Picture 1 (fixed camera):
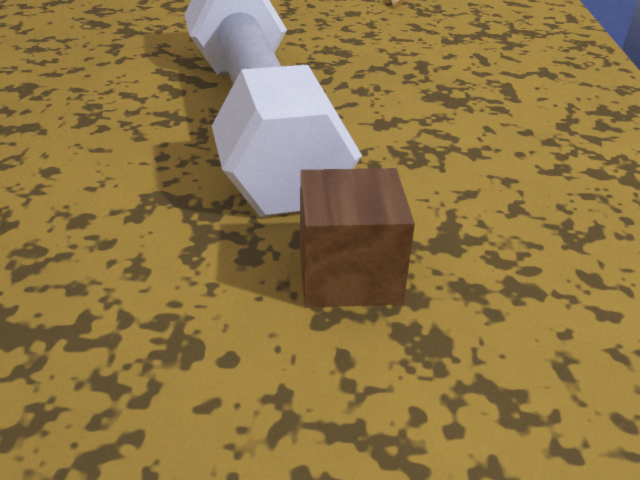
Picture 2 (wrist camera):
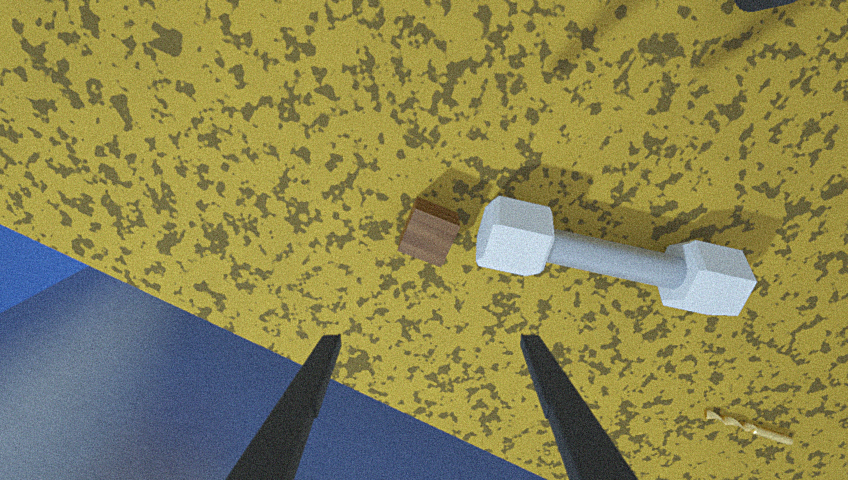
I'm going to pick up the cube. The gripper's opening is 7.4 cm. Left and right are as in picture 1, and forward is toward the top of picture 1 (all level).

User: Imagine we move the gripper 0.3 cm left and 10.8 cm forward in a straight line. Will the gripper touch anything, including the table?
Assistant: No
